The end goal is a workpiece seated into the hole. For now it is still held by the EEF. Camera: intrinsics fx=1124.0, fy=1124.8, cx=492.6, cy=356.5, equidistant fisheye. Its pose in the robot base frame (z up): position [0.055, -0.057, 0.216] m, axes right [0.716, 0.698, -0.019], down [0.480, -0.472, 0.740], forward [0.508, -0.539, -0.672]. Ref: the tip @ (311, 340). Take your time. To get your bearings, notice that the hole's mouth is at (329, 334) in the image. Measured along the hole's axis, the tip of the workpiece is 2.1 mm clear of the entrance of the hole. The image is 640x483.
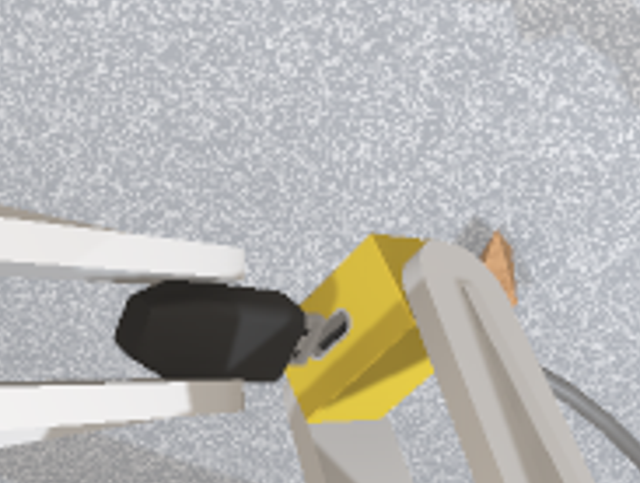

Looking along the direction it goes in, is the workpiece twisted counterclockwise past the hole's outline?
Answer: Yes.

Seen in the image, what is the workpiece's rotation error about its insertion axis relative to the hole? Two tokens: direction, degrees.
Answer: anticlockwise 26

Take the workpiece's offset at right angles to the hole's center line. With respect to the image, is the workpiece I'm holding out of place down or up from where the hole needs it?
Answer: down

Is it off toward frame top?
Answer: No

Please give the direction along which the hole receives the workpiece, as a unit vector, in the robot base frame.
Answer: [0.84, 0.00, -0.55]
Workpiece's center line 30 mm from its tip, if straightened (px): (138, 338)

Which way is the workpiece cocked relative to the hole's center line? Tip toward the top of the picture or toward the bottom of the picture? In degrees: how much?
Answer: Down, 3°
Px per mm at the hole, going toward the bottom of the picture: 7.0
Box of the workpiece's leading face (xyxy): [297, 314, 326, 366]

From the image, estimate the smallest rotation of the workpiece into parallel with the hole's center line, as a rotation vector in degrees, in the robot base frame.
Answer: [3, 1, 4]

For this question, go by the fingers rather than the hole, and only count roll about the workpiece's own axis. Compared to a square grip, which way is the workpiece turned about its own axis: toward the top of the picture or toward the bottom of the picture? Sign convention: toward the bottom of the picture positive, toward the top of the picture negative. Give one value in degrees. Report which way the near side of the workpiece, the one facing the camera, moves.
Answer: +31
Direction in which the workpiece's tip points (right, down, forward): [0.55, 0.05, 0.83]

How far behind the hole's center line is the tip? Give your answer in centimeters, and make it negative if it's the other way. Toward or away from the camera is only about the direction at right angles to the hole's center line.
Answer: +0.15
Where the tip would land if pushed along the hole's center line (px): (321, 340)
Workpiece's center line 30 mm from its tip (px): (148, 326)
